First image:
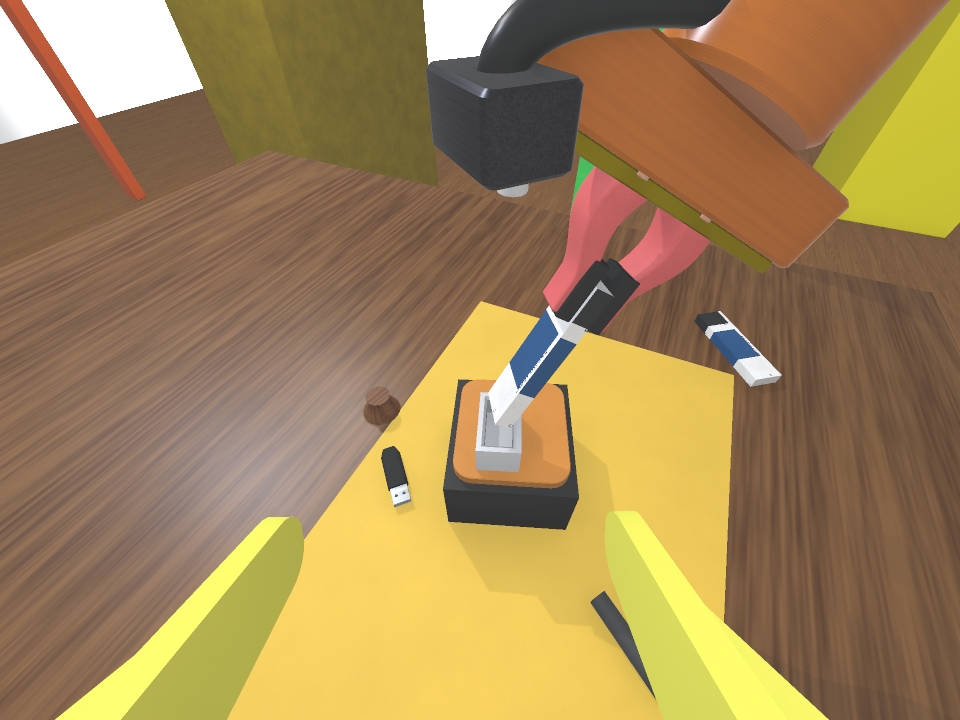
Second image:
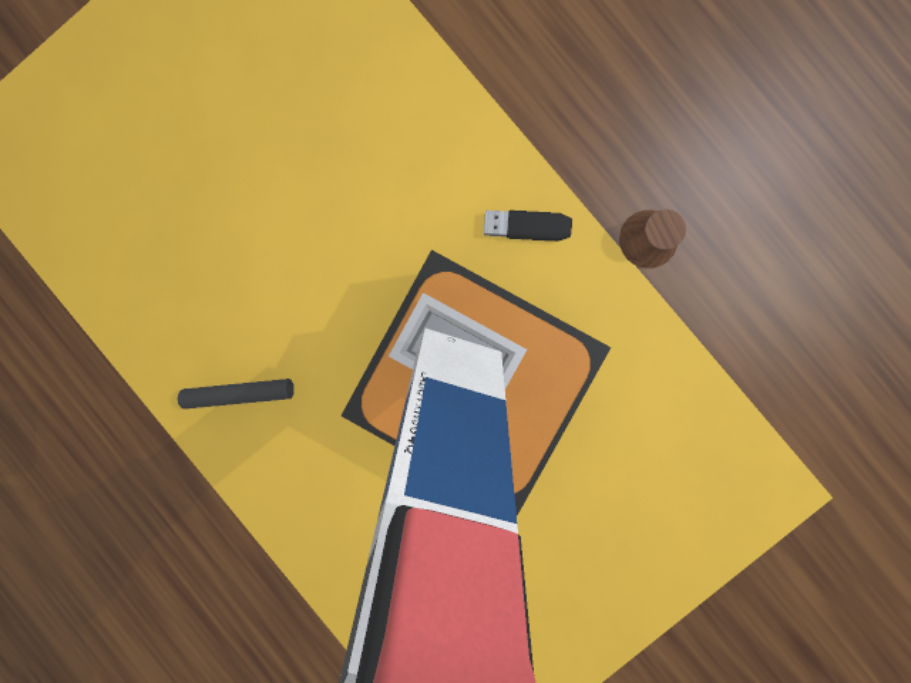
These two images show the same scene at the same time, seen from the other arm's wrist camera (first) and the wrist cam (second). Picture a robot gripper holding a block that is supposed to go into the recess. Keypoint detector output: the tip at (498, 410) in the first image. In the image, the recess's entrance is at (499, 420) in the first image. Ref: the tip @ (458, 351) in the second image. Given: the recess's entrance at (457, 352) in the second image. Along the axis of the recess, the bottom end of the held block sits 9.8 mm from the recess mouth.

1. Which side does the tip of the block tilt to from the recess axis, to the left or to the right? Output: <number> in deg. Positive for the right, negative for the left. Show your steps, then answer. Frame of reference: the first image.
Tip at (498, 410)
50 mm back along its center line: (549, 342)
If it were straight, that would be at (501, 346)
The difference has a component of 48.5 px to the right
At about 2.11 px/mm, that's 48.5 / 2.11 = 23.0 mm
Its tail end leans asin(23.0 / 50) = 27° that way, so its tip points to the left
Answer: -27

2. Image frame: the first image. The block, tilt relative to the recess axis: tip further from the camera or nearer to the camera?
nearer

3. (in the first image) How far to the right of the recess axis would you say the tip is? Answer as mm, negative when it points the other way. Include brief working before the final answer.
Tip at (498, 410), recess at (499, 420)
Gap along the axis ≈ 9.8 mm
Pushed straight in, it lands at (498, 420)
Its miss has a component of 1.6 px to the left
Scale that way ≈ 1.75 px/mm
Offset = 1.6 / 1.75 = 0.9 mm
Answer: -0.9

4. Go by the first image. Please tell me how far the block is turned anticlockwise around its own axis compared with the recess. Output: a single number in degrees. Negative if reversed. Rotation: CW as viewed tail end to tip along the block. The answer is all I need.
9
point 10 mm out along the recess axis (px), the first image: (500, 410)
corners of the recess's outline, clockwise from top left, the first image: (487, 398), (514, 399), (513, 445), (484, 444)
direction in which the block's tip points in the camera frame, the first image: [-0.47, 0.73, 0.49]
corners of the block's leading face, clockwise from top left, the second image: (425, 327), (501, 351), (490, 374), (416, 352)
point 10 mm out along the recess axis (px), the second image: (456, 353)
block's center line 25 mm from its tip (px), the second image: (455, 403)
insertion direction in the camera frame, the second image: [0.03, -0.01, 1.00]
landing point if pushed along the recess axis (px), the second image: (459, 351)

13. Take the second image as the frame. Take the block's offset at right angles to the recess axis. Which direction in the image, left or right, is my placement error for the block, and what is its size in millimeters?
Right, 0.8 mm
